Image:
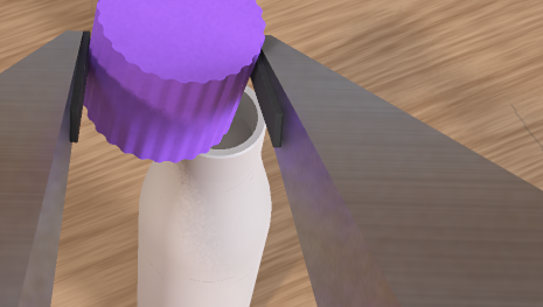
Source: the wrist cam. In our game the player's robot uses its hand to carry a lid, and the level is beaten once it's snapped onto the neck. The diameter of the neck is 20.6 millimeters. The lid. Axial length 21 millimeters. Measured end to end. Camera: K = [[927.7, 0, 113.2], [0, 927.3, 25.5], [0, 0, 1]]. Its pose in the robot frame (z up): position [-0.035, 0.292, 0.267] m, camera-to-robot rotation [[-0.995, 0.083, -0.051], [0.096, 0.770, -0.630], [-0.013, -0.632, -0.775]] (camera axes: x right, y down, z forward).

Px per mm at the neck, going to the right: 4.9
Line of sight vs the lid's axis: 37.4°
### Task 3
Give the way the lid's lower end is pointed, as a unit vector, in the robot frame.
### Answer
[0.15, 0.01, -0.99]
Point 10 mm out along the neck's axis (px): (220, 86)
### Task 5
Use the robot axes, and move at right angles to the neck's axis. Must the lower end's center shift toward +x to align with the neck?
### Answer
No
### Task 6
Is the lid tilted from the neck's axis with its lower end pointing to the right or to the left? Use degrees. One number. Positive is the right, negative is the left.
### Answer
-8.1
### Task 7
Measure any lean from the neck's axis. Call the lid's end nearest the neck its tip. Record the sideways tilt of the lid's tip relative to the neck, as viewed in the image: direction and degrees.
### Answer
Left, 8.1°
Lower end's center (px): (158, 97)
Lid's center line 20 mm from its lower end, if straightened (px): (161, 22)
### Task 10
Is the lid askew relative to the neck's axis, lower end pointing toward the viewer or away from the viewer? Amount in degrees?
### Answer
Toward, 2.2°
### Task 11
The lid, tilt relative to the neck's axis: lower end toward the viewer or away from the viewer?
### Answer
Toward
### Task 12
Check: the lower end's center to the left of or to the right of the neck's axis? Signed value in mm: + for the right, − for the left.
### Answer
-11.2
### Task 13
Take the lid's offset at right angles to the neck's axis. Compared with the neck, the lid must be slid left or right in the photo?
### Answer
Right
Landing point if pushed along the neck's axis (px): (154, 185)
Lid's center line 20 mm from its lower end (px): (180, 20)
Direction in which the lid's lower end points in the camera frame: [-0.13, 0.64, 0.75]
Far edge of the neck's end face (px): (219, 76)
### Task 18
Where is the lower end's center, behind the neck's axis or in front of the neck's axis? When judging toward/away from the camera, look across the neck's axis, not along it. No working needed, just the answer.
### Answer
In front
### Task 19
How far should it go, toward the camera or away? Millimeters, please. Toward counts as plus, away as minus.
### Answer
-17.9 mm
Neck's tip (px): (216, 114)
